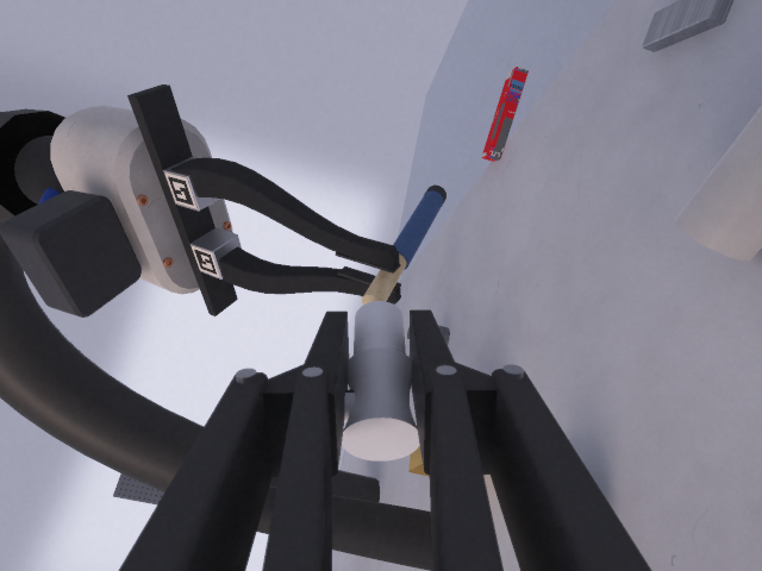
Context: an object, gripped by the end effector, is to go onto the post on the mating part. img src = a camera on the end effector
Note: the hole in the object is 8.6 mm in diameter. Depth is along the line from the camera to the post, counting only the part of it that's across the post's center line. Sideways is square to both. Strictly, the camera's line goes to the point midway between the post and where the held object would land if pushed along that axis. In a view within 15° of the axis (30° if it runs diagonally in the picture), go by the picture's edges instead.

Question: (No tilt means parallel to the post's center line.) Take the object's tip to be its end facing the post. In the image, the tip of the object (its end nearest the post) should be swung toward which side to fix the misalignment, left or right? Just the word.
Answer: right
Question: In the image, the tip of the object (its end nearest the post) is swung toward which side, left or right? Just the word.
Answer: left
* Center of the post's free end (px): (372, 303)
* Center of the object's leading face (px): (379, 318)
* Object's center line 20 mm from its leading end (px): (379, 362)
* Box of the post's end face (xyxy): [361, 294, 382, 312]
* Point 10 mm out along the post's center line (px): (361, 321)
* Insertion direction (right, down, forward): [0.37, -0.61, 0.70]
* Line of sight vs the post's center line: 47°
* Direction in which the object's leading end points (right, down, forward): [-0.01, -0.67, 0.75]
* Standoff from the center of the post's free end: 0.54 cm
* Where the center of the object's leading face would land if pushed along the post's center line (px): (384, 308)
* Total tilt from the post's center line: 22°
